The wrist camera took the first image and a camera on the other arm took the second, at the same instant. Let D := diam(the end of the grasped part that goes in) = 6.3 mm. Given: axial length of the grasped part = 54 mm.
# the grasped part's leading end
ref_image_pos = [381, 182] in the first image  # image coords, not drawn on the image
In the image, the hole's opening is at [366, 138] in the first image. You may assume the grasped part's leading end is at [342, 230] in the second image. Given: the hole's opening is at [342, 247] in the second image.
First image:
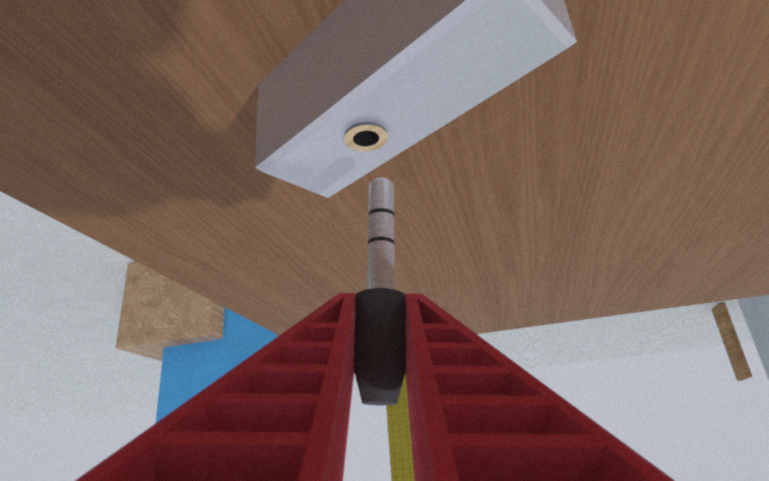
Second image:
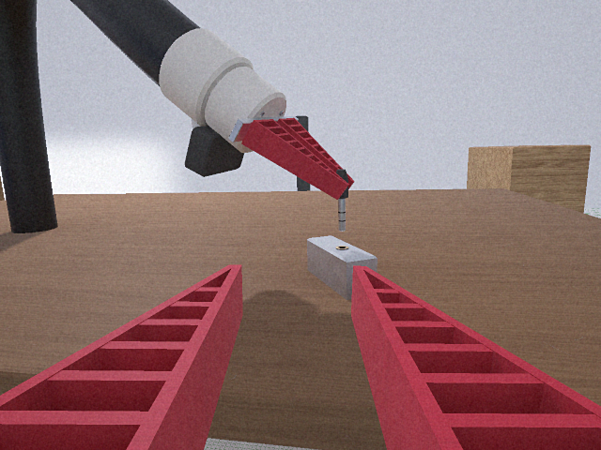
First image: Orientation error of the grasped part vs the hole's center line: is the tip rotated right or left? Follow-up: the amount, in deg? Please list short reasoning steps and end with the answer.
Tip at [381, 182]
50 mm back along its center line: [379, 385]
If it were straight, that would be at [398, 384]
The difference has a component of 18.9 px left
At about 4.7 px/mm, that's 18.9 / 4.7 = 4.0 mm
Its tail end leans asin(4.0 / 50) = 5° that way, so its tip points right
So: right, 5 degrees

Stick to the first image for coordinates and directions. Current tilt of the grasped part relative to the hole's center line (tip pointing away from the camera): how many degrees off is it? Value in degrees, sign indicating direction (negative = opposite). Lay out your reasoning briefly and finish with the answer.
Tip at [381, 182]
50 mm back along its center line: [379, 385]
If it were straight, that would be at [398, 384]
The difference has a component of 0.8 px away from the camera
At about 0.77 px/mm, that's 0.8 / 0.77 = 1.0 mm
Its tail end leans asin(1.0 / 50) = 1° that way, so its tip points towards the camera
So: -1

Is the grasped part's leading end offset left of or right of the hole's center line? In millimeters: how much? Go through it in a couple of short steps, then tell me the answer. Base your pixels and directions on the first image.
Tip at [381, 182], hole at [366, 138]
Gap along the axis ≈ 14.4 mm
Pushed straight in, it lands at [377, 135]
Its miss has a component of 11.8 px right
Scale that way ≈ 3.76 px/mm
Offset = 11.8 / 3.76 = 3.1 mm
So: right, 3.1 mm
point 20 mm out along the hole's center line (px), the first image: [370, 204]
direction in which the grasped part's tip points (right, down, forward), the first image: [0.01, -0.92, 0.40]
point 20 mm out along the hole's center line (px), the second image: [341, 225]
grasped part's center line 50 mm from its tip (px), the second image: [341, 174]
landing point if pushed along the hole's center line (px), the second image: [342, 246]
